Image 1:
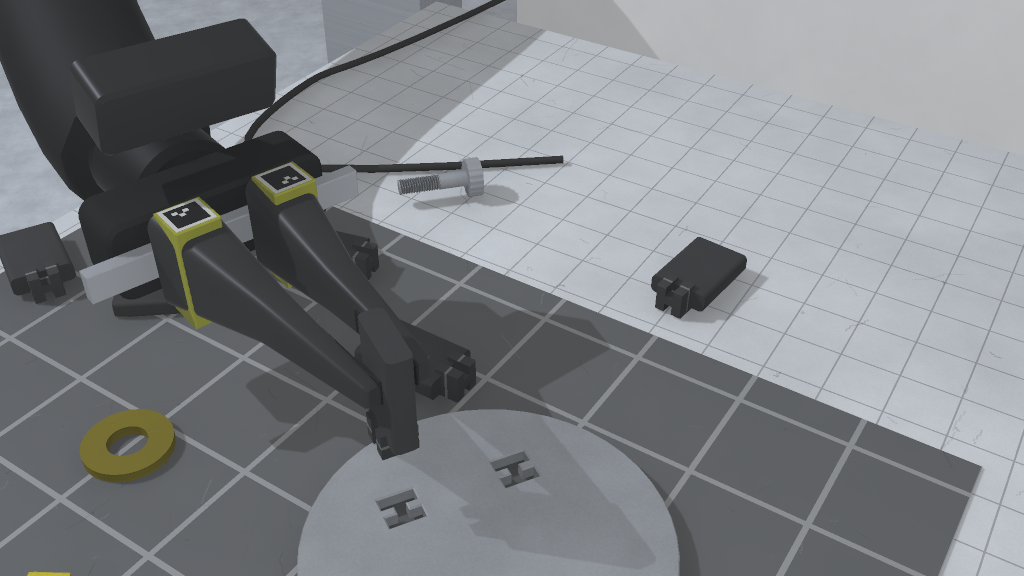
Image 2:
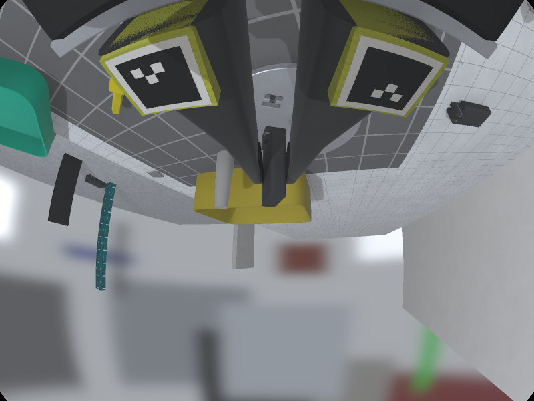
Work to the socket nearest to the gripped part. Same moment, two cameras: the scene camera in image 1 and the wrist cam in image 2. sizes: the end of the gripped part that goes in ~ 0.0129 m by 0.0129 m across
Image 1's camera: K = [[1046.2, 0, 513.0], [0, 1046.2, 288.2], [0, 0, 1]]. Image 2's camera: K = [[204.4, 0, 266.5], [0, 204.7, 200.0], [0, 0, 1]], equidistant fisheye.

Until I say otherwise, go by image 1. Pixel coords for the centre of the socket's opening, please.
[401, 507]
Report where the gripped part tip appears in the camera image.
[393, 441]
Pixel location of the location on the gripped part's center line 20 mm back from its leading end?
[390, 397]
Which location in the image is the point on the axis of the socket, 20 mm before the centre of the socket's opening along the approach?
[398, 467]
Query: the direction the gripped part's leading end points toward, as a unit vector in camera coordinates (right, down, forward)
[-0.01, 0.79, 0.61]
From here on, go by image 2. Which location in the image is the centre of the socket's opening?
[272, 101]
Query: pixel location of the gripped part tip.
[273, 132]
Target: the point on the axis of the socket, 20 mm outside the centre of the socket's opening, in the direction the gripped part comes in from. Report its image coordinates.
[272, 122]
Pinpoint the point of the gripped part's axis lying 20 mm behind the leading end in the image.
[273, 159]
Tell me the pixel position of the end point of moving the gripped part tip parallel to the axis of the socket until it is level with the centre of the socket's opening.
[273, 99]
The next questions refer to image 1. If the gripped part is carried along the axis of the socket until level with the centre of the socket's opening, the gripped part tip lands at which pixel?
[399, 502]
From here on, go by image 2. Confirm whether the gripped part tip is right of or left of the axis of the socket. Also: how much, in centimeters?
0.1 cm right
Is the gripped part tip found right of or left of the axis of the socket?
right
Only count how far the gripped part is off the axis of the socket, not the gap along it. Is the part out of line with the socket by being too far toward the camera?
Yes
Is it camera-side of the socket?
Yes.
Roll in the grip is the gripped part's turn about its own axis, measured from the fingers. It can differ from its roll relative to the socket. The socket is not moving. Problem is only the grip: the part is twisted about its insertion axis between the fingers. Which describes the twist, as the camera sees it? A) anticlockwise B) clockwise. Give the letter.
B
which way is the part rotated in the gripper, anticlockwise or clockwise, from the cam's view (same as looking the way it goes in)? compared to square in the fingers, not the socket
clockwise
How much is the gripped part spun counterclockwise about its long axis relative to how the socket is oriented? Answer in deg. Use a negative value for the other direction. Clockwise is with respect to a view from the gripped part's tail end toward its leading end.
+1.4
